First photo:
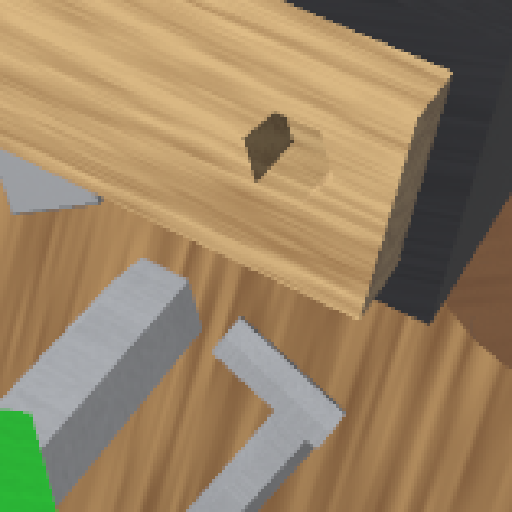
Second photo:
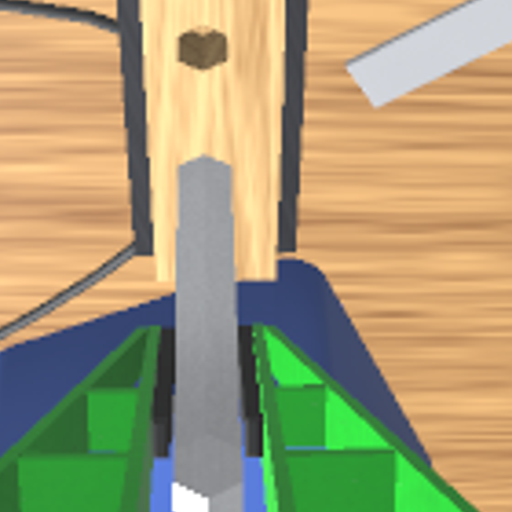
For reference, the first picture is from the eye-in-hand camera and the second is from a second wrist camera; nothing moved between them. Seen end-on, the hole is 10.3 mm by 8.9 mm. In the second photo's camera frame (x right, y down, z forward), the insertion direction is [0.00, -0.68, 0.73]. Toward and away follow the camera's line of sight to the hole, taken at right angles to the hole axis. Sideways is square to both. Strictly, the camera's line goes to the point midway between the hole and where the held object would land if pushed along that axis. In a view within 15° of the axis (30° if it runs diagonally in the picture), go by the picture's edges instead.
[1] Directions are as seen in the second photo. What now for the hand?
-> It's lined up and straight, so slide it straight in.
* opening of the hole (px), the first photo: (287, 158)
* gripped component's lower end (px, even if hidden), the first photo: (158, 303)
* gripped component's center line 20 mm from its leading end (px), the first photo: (59, 415)
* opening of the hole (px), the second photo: (202, 48)
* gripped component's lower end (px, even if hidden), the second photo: (204, 175)
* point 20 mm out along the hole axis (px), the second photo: (203, 120)
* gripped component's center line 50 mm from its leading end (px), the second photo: (207, 441)
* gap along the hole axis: 33.1 mm
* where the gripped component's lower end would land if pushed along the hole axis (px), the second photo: (202, 49)
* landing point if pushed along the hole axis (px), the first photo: (286, 157)
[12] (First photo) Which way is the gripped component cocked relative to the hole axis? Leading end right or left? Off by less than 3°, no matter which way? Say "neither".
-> neither
